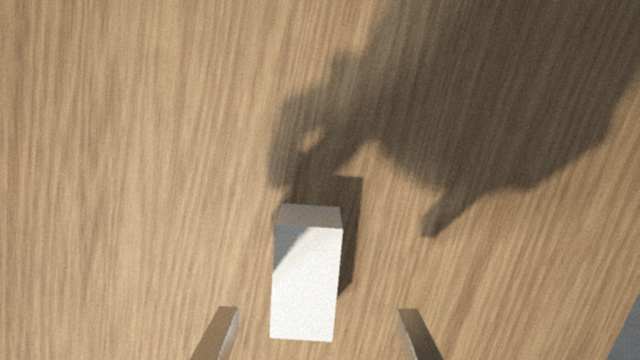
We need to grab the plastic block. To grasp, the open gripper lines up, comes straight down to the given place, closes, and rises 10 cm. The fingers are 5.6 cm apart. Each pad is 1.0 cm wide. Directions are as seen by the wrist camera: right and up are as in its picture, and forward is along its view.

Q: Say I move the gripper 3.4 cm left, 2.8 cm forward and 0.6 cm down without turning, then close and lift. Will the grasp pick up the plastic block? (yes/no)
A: no

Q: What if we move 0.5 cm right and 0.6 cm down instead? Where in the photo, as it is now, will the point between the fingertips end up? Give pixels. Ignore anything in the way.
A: (332, 336)
